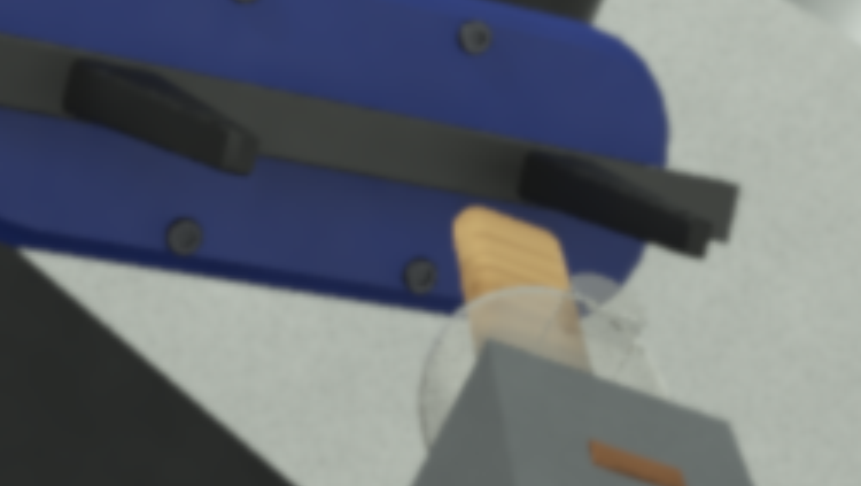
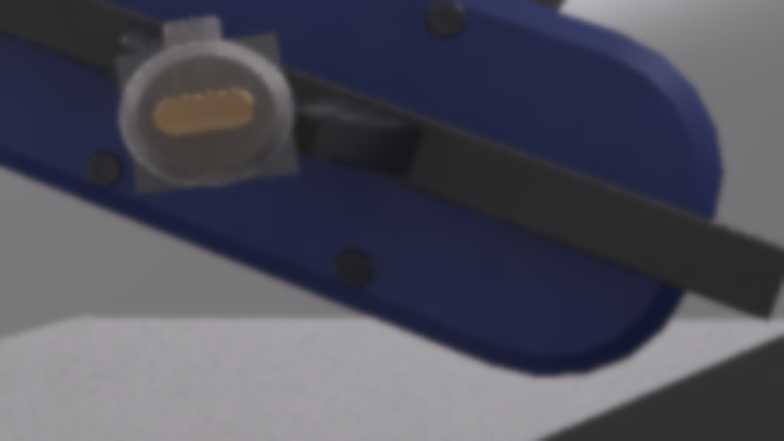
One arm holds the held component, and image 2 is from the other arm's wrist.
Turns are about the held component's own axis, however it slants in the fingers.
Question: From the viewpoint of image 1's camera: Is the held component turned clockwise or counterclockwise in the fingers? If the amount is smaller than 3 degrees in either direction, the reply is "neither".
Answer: clockwise
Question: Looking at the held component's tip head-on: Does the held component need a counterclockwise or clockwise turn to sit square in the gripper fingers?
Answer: clockwise
